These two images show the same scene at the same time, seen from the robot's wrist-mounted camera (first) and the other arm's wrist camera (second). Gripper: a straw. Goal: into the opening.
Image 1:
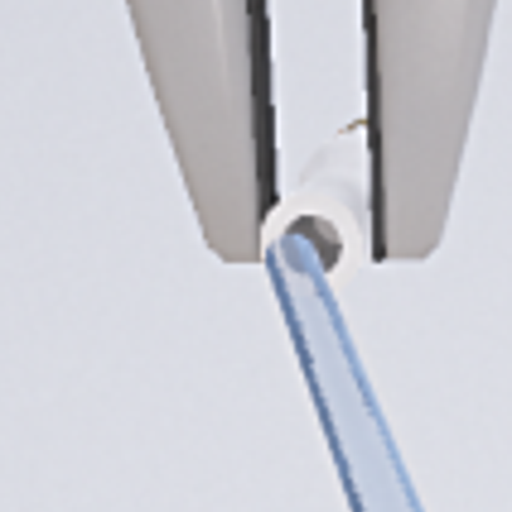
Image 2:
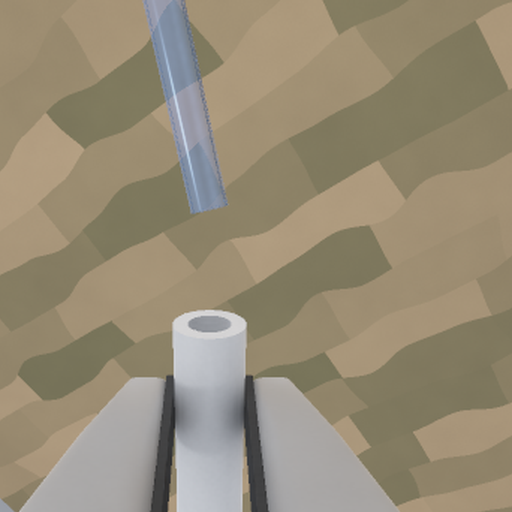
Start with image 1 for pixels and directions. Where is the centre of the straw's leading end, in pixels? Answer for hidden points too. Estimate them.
[290, 259]
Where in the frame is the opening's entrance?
[311, 245]
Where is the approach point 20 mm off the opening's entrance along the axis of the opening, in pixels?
[287, 270]
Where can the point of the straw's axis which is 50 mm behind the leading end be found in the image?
[360, 439]
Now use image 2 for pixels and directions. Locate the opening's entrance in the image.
[209, 323]
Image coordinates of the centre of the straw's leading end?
[209, 208]
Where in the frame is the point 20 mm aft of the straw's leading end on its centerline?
[174, 51]
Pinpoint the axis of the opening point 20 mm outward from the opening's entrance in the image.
[209, 185]
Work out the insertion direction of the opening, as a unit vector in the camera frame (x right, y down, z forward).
[0.00, 0.90, 0.44]
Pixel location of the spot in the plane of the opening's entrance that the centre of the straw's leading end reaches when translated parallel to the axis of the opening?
[209, 325]
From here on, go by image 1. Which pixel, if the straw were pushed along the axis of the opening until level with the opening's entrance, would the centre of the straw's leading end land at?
[311, 239]
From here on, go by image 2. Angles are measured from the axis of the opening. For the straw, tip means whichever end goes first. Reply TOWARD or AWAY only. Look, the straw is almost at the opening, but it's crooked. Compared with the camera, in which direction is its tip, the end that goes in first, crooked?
TOWARD
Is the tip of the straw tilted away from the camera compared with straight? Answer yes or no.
no
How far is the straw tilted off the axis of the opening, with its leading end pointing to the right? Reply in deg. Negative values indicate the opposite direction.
12.7
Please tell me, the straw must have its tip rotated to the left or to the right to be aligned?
To the left.
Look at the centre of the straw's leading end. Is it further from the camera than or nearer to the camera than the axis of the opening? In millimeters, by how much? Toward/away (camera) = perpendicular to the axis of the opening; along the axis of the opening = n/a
nearer, 1 mm
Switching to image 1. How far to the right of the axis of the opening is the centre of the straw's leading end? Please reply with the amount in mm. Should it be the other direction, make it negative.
0
